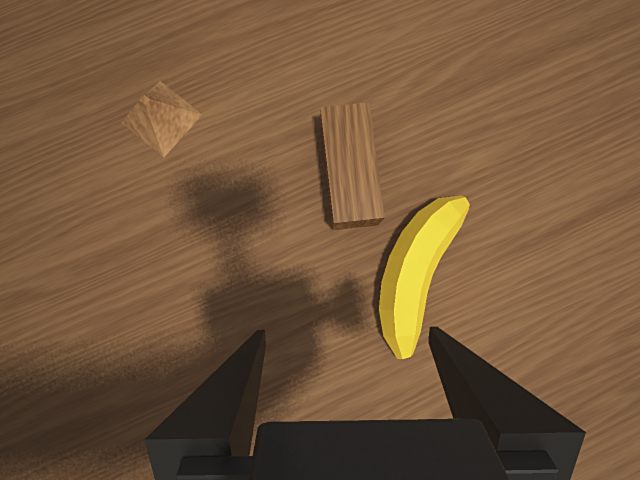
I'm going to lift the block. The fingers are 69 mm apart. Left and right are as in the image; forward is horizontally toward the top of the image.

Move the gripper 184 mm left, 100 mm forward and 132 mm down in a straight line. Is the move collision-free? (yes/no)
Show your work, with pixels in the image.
Path of the gripper's tip: (347, 335) to (106, 190)
Height above the table: 123 mm to -9 mm
After 228 mm, a finger hits the table at (164, 199).
Answer: no
